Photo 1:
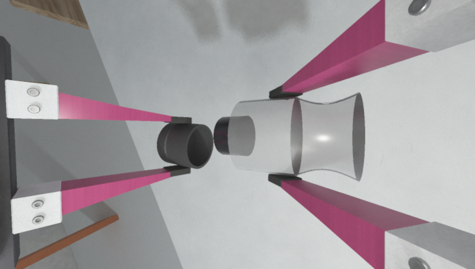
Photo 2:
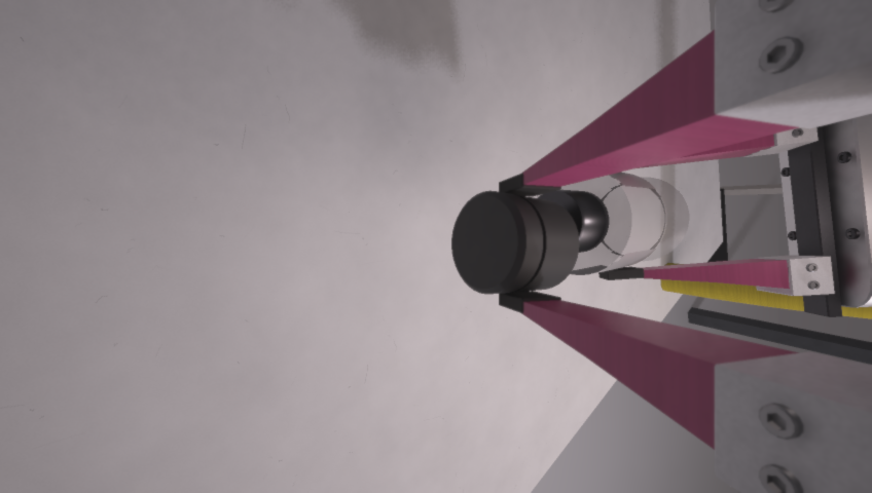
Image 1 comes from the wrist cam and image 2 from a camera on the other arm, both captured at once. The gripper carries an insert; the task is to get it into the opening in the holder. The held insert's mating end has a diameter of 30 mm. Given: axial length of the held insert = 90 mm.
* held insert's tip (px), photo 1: [223, 135]
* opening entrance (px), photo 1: [200, 146]
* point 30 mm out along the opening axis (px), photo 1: [233, 151]
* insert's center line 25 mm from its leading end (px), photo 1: [252, 135]
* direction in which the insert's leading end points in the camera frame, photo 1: [-0.90, 0.00, 0.44]
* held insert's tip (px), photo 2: [552, 222]
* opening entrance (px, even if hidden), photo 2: [537, 244]
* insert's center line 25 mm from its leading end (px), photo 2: [582, 221]
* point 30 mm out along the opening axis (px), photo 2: [578, 246]
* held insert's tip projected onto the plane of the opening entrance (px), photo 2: [527, 220]
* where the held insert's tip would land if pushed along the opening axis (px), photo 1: [205, 133]
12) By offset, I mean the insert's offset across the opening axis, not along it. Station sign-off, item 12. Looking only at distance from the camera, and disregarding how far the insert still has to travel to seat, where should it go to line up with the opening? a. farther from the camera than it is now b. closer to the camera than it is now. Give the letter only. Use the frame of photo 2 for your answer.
b
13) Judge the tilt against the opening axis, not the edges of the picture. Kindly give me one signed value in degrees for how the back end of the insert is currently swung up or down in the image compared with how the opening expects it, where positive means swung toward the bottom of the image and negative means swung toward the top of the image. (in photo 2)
-5°
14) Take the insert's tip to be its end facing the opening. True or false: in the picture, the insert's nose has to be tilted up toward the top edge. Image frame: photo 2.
True
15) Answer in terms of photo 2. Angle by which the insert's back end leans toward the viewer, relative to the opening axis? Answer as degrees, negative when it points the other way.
-1
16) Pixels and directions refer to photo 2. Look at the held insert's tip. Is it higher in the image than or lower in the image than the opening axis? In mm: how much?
higher, 9.9 mm
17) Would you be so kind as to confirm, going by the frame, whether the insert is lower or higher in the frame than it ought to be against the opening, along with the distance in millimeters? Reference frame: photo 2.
Higher, 9.9 mm
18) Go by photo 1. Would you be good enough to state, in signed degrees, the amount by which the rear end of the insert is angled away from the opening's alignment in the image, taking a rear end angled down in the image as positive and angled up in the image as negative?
-5°
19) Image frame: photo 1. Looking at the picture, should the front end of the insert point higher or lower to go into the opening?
higher
